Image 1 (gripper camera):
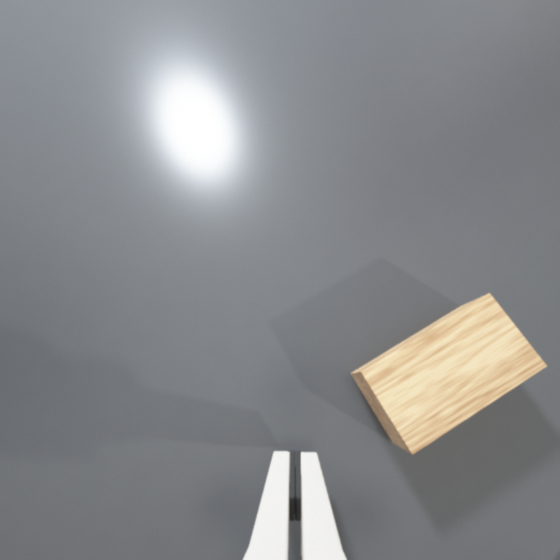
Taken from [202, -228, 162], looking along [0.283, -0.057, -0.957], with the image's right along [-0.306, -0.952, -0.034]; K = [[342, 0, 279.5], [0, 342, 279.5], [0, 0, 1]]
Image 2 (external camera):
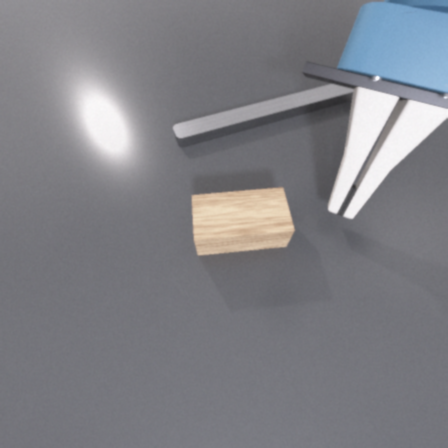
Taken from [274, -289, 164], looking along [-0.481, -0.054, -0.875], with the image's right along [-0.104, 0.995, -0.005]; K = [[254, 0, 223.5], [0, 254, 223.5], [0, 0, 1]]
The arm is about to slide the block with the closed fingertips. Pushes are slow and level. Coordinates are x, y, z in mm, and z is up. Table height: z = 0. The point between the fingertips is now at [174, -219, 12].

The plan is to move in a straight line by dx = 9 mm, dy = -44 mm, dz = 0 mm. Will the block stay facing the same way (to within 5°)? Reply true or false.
true
